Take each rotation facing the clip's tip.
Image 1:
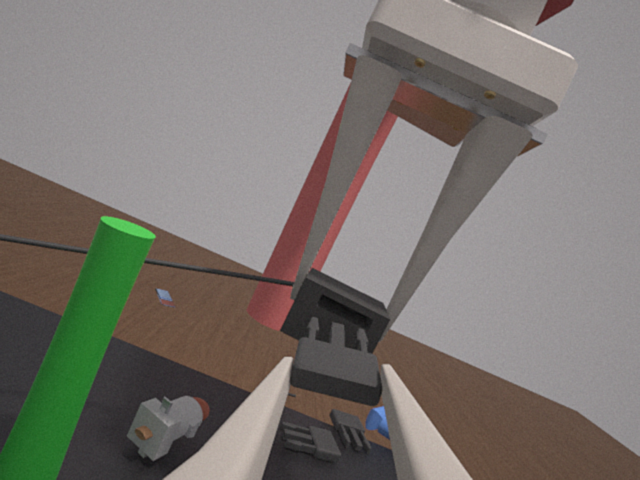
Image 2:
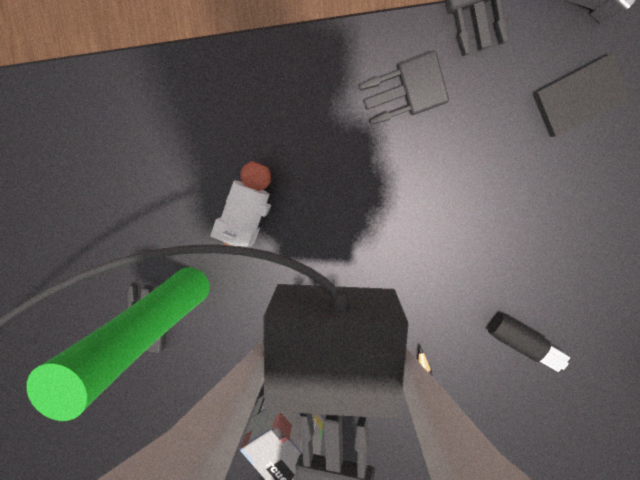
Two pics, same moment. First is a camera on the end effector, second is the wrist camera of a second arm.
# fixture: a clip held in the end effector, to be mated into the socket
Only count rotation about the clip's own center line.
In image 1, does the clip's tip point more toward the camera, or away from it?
away
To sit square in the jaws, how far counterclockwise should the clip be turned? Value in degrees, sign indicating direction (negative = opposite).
-11
